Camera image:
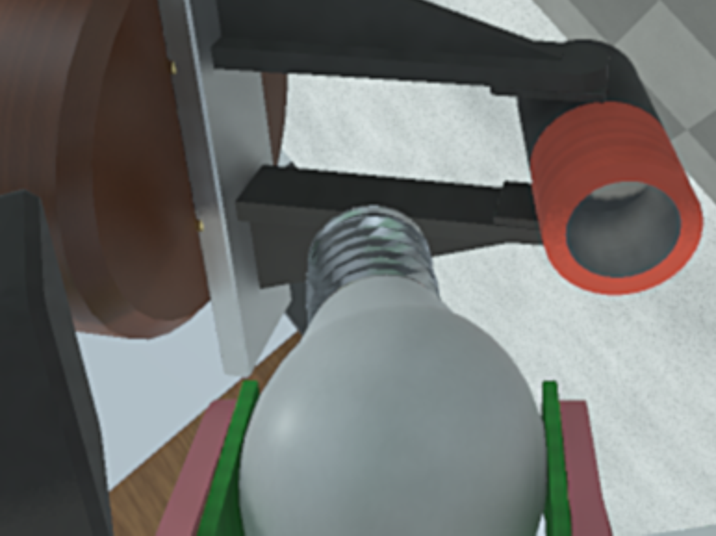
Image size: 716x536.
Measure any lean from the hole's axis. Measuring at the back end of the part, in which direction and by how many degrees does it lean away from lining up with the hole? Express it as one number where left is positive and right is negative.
-9°
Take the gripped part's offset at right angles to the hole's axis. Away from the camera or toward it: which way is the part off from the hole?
toward
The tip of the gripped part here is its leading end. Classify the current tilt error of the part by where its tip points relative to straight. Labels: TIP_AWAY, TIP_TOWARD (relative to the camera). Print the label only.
TIP_AWAY
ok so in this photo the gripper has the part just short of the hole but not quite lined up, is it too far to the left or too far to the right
too far to the left
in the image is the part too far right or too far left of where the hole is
too far left
